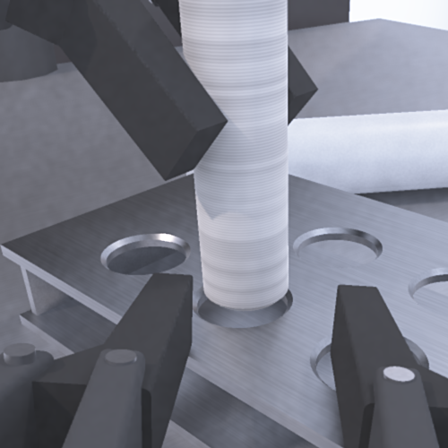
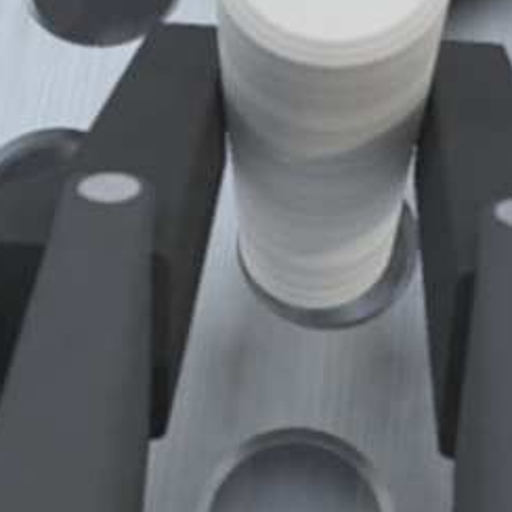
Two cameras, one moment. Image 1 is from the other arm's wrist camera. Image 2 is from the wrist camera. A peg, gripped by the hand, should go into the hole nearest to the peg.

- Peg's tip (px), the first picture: (246, 292)
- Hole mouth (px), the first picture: (242, 299)
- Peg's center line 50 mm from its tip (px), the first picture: (237, 88)
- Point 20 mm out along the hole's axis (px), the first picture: (238, 227)
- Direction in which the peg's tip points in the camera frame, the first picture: [0.03, 0.84, 0.55]
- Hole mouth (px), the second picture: (328, 241)
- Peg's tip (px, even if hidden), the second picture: (315, 238)
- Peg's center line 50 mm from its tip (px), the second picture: (325, 80)
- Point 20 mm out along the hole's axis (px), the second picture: (332, 189)
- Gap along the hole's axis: 1 mm
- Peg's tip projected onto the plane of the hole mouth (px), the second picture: (315, 241)
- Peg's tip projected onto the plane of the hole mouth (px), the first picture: (246, 296)

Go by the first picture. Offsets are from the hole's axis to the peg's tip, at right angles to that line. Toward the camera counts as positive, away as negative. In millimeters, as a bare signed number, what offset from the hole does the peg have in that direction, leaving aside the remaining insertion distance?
-1

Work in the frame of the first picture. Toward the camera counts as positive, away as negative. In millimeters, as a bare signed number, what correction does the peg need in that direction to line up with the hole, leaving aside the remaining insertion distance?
1

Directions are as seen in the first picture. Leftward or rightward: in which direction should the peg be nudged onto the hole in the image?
Leftward

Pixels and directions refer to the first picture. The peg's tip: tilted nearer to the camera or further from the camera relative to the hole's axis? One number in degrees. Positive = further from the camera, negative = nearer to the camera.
0.0
